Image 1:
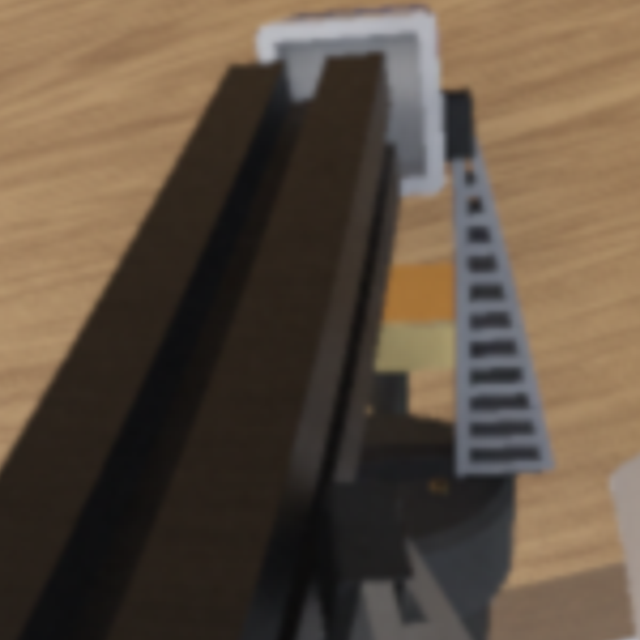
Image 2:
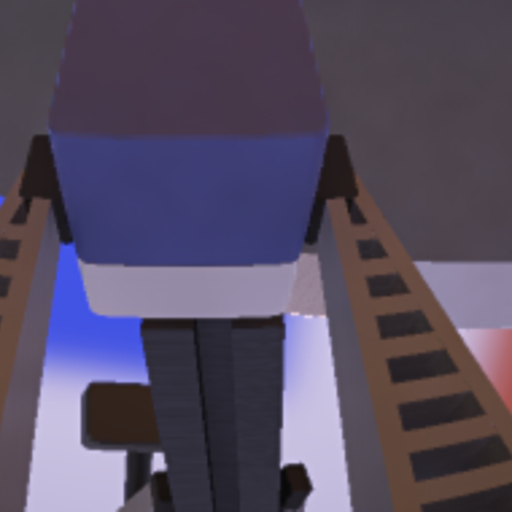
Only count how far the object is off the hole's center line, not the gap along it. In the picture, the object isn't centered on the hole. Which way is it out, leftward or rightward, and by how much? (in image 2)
Rightward, 6 mm
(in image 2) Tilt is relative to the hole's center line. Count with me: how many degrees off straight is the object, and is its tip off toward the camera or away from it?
17 degrees, away from the camera.
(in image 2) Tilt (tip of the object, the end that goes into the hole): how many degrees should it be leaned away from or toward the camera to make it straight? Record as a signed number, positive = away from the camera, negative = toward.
-17°
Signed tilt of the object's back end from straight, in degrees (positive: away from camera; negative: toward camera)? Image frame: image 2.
-17°
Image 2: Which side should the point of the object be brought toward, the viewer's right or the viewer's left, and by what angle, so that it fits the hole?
The viewer's right, 4°
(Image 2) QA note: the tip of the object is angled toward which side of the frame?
Left
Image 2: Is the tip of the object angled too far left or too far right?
Too far left
